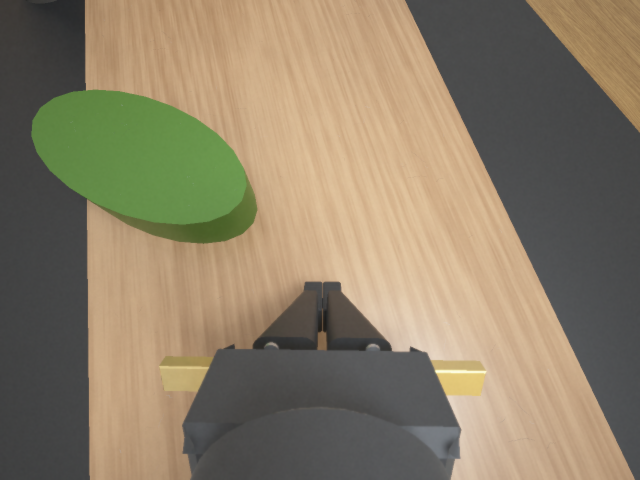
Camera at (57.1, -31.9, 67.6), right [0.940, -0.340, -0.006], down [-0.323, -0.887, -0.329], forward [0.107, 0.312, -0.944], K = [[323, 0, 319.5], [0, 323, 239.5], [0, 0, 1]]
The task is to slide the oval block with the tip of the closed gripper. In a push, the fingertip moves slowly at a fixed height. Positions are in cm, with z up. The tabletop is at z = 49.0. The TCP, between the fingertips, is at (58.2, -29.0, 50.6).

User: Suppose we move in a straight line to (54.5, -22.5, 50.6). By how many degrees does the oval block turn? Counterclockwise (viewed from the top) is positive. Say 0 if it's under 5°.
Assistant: 0
